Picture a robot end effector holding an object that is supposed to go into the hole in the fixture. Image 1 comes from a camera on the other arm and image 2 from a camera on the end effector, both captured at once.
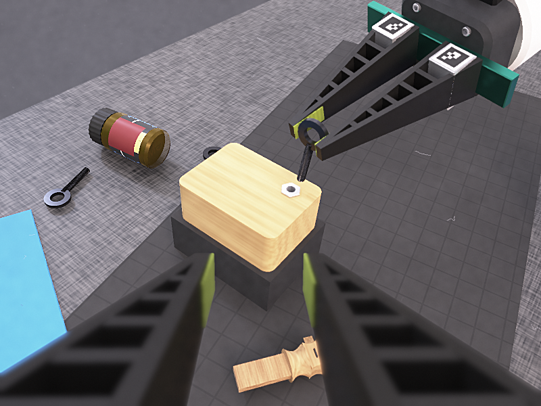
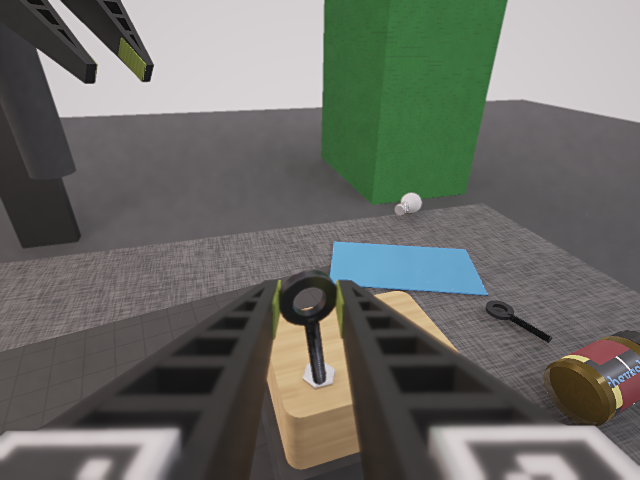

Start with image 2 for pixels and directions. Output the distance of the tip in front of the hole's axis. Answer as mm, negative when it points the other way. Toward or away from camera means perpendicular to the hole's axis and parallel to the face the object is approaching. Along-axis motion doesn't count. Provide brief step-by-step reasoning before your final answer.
Image 2: tip at (319,379), hole at (319,372)
Image 1: tip at (300,179), hole at (290,189)
Let g be the gap along the axis, d the offset away from image 2's camera, and s the offset to the right in image 2
s ≈ 0.2 mm
In image 2 it looks -2.1 mm out along the axis: 0.66 g + 0.75 d = -2.1
In image 1 it looks 6.5 mm out along the axis: 0.73 g - 0.45 d + 0.51 s = 6.5
Solving: g = 4.6 mm, d = -6.8 mm
So: 6.8
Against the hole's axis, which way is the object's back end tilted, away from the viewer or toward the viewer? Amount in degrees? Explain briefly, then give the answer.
Tip at (319,379)
30 mm back along its center line: (310,311)
If it were straight, that would be at (321,310)
The difference has a component of 0.8 px toward the viewer
At about 2.16 px/mm, that's 0.8 / 2.16 = 0.4 mm
Its back end leans asin(0.4 / 30) = 1° that way, so its tip points away from the viewer
So: Toward, 1°
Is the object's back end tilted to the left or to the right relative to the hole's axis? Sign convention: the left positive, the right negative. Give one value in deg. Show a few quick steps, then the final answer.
Tip at (319,379)
30 mm back along its center line: (310,311)
If it were straight, that would be at (321,310)
The difference has a component of 10.9 px to the left
At about 3.3 px/mm, that's 10.9 / 3.3 = 3.3 mm
Its back end leans asin(3.3 / 30) = 6° that way, so its tip points to the right
So: 6
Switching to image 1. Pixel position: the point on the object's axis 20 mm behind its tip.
(307,154)
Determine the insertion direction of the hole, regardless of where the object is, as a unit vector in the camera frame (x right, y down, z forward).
[-0.07, 0.71, 0.70]
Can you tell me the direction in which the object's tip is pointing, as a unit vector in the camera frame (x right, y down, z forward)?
[-0.14, 0.64, 0.76]
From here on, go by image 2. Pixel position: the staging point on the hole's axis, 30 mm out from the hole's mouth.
(320,308)
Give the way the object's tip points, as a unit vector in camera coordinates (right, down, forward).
[0.10, 0.87, 0.49]
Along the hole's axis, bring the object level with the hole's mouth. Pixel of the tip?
(319,388)
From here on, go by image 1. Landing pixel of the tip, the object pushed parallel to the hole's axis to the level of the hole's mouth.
(299,185)
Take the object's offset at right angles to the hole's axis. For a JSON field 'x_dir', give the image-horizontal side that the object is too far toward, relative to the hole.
right
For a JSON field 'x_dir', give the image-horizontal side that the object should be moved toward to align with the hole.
left
